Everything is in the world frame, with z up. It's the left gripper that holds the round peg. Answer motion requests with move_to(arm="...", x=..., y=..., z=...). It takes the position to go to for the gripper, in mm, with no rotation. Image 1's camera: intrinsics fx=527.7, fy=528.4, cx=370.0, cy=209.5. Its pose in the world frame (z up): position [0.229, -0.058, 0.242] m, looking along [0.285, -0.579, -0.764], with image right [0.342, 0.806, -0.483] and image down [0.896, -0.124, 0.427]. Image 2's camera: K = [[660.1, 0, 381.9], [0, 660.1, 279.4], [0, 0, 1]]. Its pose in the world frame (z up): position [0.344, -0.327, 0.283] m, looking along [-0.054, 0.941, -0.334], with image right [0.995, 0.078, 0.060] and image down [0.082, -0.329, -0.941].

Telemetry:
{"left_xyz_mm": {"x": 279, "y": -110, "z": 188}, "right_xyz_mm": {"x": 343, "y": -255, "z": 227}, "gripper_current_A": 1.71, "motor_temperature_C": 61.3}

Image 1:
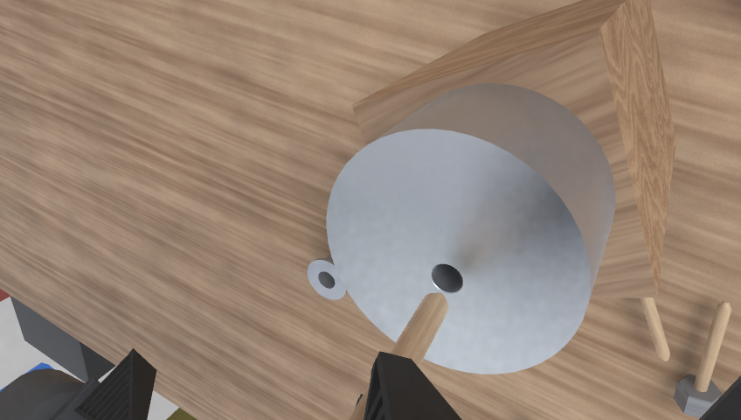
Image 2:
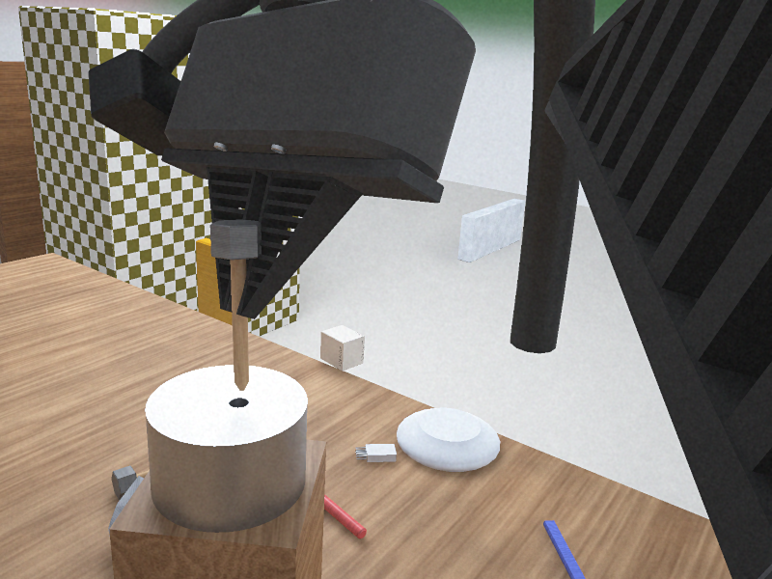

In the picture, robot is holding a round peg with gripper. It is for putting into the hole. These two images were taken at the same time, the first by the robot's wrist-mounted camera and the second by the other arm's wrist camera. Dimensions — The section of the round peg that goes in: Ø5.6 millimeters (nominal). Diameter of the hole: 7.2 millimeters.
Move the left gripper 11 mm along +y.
move_to(arm="left", x=279, y=-99, z=188)

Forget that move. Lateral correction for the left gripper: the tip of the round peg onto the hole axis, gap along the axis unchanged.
move_to(arm="left", x=278, y=-110, z=188)
